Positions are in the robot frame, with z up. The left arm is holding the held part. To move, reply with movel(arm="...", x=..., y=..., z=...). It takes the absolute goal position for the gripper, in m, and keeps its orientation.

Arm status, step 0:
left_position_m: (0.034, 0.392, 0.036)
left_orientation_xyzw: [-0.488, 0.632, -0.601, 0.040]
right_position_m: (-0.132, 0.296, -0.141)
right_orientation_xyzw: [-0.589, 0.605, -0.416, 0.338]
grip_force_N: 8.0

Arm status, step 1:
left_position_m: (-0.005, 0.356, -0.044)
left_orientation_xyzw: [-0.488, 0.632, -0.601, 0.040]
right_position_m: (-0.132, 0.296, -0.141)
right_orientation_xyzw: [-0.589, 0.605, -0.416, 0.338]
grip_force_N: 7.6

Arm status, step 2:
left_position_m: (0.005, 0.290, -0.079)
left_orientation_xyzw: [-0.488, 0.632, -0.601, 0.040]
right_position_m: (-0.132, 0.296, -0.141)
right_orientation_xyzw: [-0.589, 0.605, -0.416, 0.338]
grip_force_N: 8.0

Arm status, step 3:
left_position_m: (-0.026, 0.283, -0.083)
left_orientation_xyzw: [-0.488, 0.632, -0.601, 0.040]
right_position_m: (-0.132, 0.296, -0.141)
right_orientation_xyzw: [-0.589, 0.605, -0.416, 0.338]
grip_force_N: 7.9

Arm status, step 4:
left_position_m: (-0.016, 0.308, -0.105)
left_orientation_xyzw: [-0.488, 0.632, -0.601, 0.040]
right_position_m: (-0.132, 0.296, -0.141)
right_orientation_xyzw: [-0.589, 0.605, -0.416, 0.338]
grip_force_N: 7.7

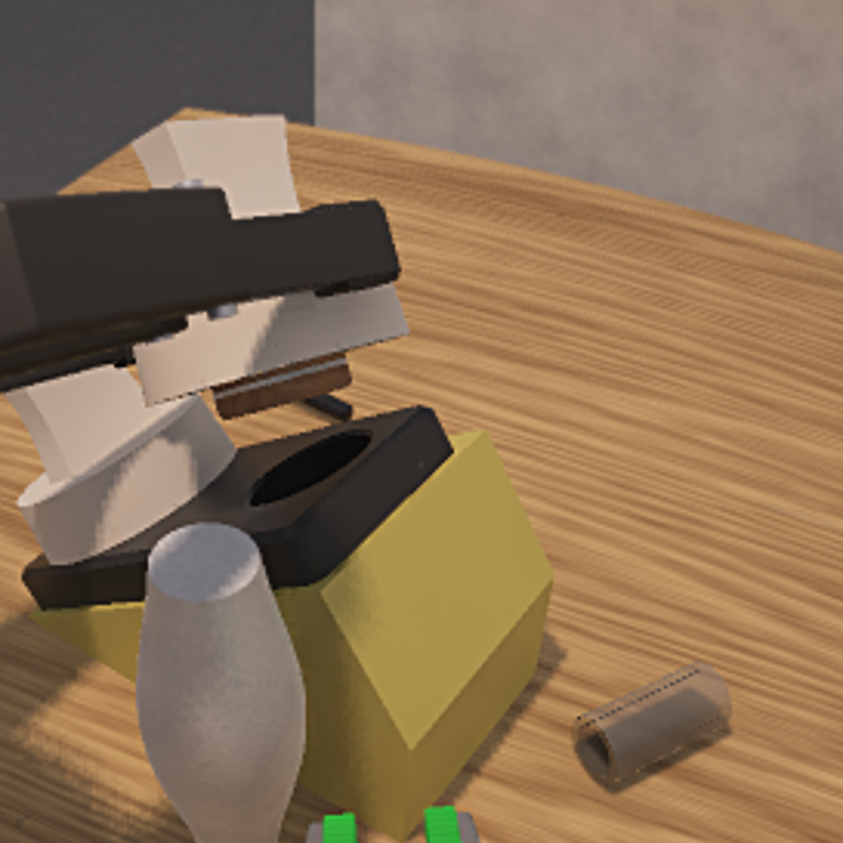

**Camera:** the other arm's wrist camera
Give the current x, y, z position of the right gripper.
(-0.132, 0.296, -0.141)
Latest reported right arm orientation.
[-0.589, 0.605, -0.416, 0.338]
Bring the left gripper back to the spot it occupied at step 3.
movel(arm="left", x=-0.026, y=0.283, z=-0.083)
